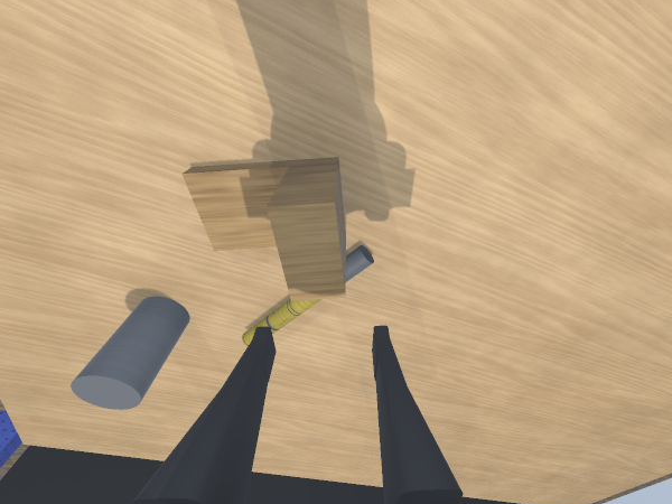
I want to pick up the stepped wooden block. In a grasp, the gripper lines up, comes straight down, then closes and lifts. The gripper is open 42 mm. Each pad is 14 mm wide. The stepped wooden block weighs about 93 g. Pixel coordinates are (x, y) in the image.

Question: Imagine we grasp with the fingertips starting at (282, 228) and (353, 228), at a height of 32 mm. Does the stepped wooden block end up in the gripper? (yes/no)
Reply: yes
